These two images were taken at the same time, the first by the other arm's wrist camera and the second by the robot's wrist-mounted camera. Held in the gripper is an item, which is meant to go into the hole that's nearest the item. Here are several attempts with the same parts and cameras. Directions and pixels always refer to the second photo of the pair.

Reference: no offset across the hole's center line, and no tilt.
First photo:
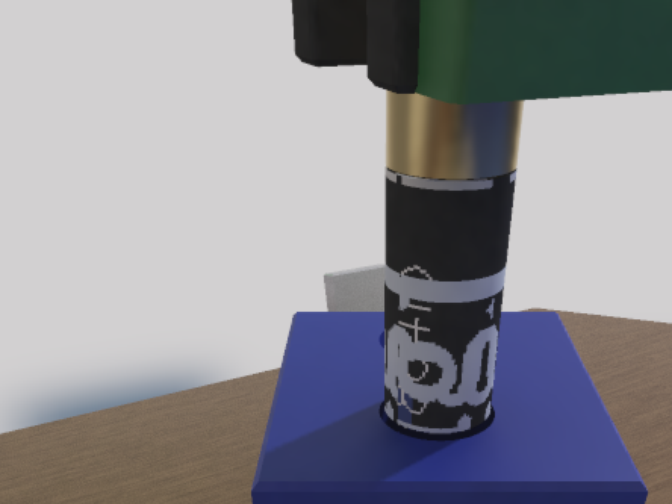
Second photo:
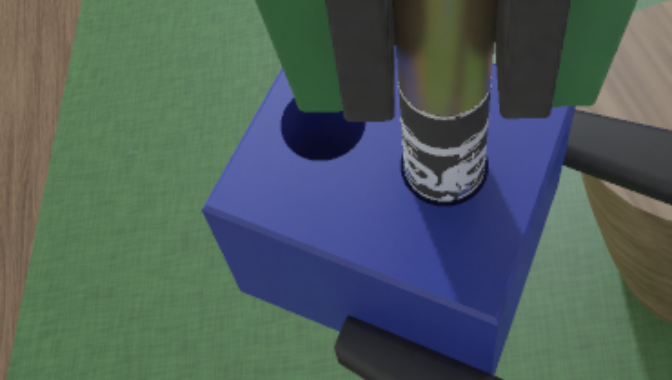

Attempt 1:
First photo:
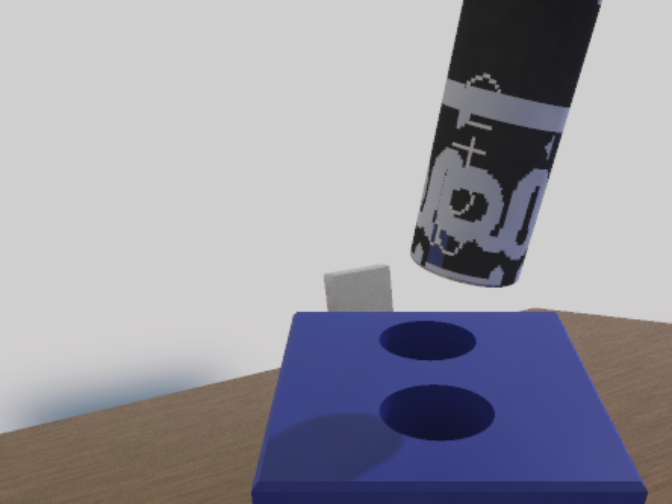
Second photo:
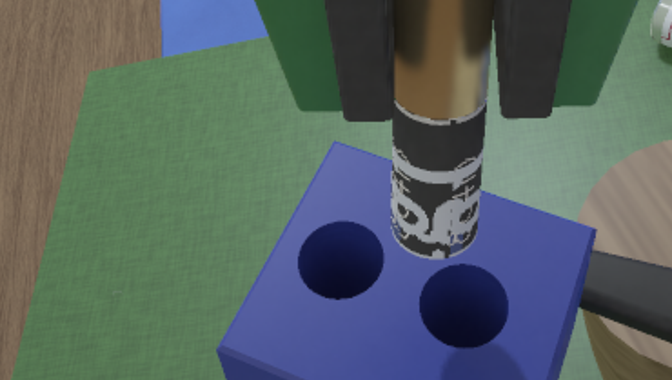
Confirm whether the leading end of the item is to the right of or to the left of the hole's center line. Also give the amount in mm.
4.0 mm left
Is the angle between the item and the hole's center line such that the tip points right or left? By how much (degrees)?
1 degree left
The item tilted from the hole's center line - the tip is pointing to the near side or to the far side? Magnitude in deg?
11 degrees to the near side
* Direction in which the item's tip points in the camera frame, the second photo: [-0.02, 0.84, 0.55]

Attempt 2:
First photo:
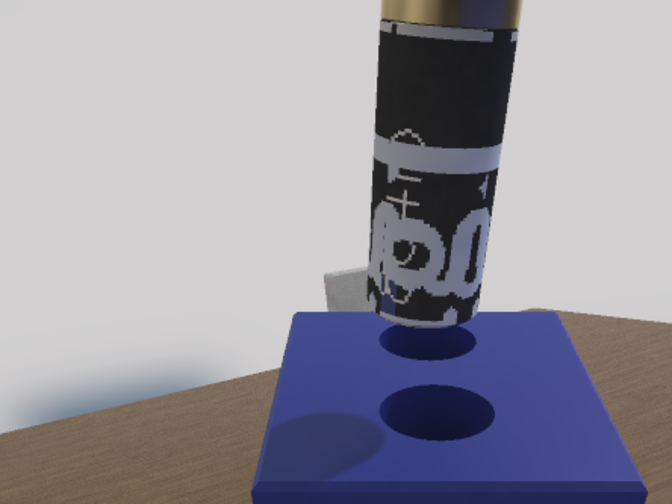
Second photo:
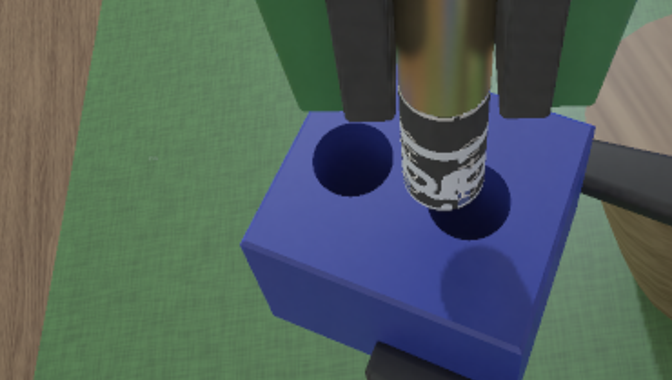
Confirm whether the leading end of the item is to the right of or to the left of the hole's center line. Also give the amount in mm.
3.3 mm left
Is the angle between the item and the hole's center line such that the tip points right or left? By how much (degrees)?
1 degree left
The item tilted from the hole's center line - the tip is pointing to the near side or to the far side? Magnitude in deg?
3 degrees to the near side
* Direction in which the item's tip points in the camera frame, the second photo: [0.02, 0.65, 0.76]
